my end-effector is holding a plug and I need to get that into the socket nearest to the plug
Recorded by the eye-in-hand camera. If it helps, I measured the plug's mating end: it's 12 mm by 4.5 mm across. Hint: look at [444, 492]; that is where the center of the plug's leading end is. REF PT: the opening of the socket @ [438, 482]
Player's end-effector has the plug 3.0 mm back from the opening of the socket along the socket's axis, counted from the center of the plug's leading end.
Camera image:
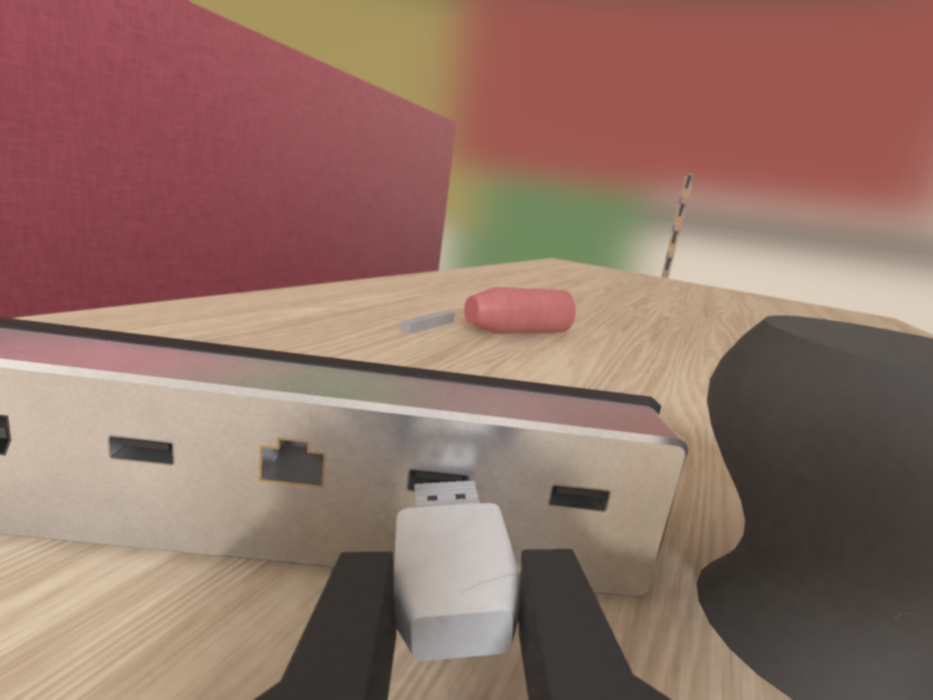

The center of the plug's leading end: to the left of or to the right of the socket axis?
Right

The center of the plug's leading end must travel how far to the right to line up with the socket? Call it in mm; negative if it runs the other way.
-1.4

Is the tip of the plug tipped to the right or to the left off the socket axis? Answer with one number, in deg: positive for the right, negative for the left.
-4.8

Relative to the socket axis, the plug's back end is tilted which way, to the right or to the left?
Right

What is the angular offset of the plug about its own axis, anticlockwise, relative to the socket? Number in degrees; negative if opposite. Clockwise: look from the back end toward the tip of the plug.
7.8

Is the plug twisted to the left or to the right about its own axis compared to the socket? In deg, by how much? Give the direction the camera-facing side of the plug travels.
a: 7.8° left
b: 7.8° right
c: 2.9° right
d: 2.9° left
a

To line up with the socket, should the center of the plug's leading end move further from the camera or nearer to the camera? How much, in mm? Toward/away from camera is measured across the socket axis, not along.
0.2 mm nearer

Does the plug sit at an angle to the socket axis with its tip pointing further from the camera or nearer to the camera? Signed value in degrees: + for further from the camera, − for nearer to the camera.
1.4

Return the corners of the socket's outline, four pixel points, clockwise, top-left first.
[409, 469], [469, 475], [466, 495], [407, 489]

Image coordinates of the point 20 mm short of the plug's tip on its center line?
[452, 557]

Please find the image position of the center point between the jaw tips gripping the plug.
[457, 594]

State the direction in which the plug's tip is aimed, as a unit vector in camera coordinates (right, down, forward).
[-0.11, -0.26, 0.96]

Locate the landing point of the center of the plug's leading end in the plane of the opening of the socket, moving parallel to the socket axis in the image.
[444, 483]
